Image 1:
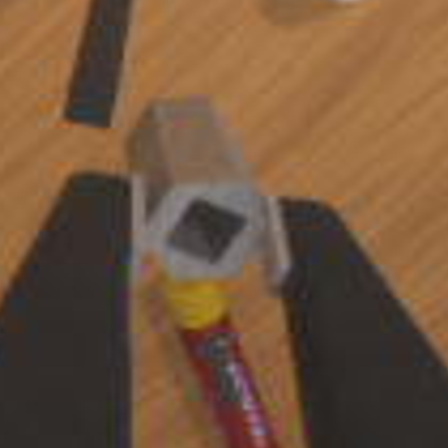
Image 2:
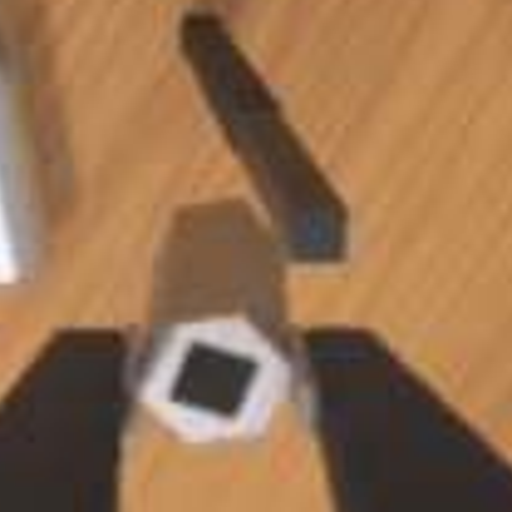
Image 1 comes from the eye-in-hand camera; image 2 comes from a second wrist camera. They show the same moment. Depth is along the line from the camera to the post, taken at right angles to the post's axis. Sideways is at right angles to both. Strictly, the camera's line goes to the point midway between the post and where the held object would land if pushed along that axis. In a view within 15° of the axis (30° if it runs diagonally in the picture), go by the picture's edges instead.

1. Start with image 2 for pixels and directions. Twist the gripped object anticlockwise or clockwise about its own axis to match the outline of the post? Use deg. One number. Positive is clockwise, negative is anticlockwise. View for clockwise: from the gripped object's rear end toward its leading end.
-19
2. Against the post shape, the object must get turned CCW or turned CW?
CCW
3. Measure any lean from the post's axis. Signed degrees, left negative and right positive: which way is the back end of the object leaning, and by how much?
-10°
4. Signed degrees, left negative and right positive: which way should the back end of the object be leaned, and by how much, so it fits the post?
+10°
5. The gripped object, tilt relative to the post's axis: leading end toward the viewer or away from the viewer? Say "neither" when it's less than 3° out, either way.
toward
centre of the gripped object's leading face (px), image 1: (178, 139)
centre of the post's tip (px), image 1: (89, 105)
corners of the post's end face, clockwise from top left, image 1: (69, 80), (118, 90), (109, 130), (61, 120)
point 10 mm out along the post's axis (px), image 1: (81, 143)
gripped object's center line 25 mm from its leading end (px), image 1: (205, 229)
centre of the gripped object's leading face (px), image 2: (217, 253)
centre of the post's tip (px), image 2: (319, 235)
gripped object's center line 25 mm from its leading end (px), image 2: (213, 377)
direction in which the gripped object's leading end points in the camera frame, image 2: [0.06, -0.38, 0.92]
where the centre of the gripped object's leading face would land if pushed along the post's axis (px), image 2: (213, 239)
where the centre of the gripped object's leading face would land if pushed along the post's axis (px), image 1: (179, 121)
